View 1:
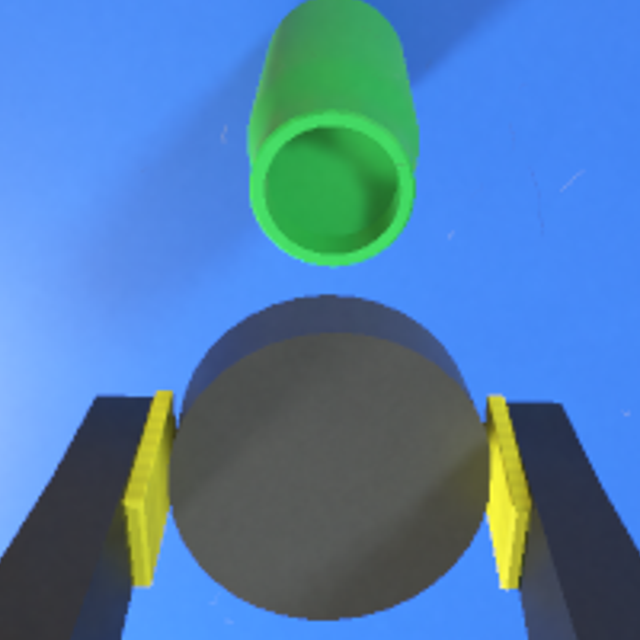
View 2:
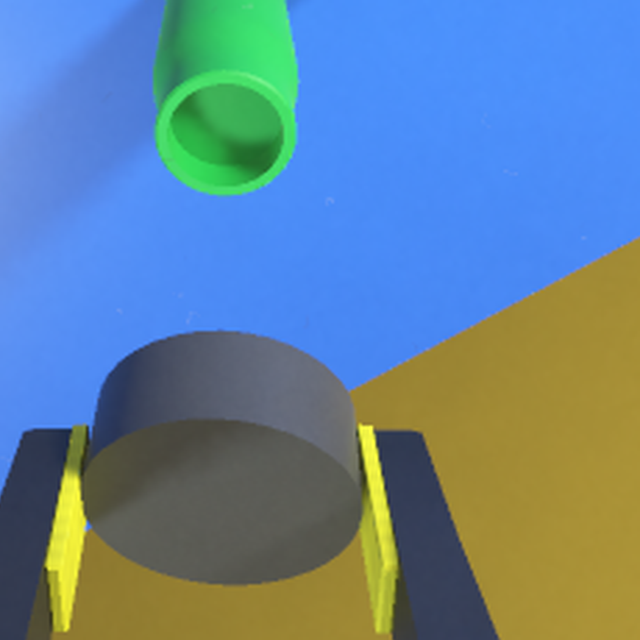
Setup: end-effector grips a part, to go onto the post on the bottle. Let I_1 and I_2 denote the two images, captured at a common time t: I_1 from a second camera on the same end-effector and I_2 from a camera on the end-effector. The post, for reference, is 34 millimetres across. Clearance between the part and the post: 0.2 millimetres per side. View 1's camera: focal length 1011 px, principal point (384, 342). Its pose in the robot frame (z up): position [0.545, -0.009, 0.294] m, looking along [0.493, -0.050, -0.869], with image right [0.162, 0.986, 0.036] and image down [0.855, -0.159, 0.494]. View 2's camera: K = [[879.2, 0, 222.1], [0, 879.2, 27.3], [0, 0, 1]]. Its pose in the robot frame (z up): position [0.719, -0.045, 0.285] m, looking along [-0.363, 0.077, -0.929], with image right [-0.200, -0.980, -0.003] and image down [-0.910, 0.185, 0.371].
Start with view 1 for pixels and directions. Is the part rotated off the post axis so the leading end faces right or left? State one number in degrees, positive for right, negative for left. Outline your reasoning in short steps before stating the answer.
Leading end at (327, 433)
10 mm back along its center line: (331, 469)
If it were straight, that would be at (326, 480)
The difference has a component of 4.4 px right
At about 8.27 px/mm, that's 4.4 / 8.27 = 0.5 mm
Its tail end leans asin(0.5 / 10) = 3° that way, so its leading end points left
=> -3
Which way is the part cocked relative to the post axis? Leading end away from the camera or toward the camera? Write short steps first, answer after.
If it were straight, the part would be seen about 35° from end-on
It's seen about 26° from end-on
Its tail end leans 35 - 26 = 9° toward the camera, so its leading end points away from the camera
=> away
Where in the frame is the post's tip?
(332, 192)
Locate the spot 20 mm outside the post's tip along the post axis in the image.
(331, 231)
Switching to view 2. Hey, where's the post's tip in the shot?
(225, 136)
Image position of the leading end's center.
(225, 417)
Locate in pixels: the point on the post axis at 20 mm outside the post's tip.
(225, 181)
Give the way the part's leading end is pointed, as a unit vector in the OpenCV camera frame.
[0.06, -0.51, 0.86]
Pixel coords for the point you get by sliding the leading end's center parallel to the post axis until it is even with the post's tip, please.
(225, 136)
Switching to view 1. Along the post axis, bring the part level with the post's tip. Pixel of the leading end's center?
(332, 192)
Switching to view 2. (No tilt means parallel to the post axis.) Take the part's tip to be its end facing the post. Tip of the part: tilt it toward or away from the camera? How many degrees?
Away, 9°
